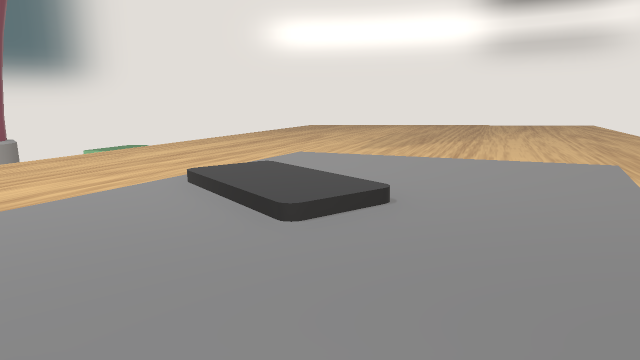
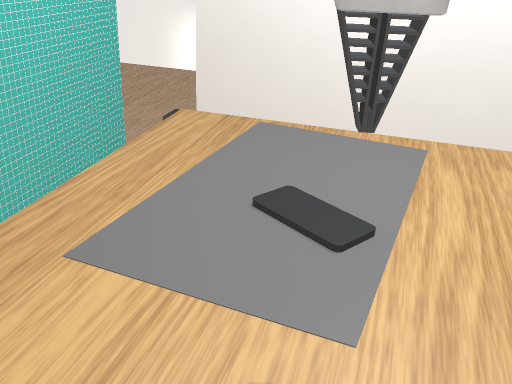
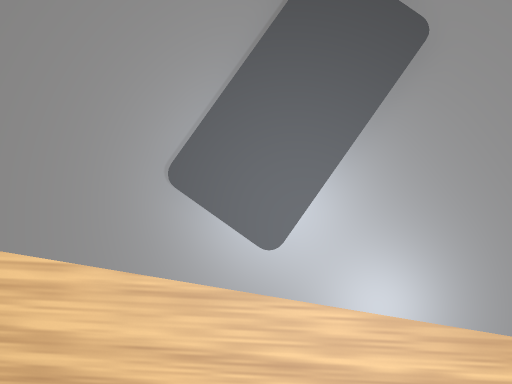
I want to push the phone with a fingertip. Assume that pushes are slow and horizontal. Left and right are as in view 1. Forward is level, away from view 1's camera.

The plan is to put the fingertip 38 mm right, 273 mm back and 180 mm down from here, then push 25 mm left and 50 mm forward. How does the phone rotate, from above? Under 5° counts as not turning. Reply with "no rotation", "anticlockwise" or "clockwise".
no rotation
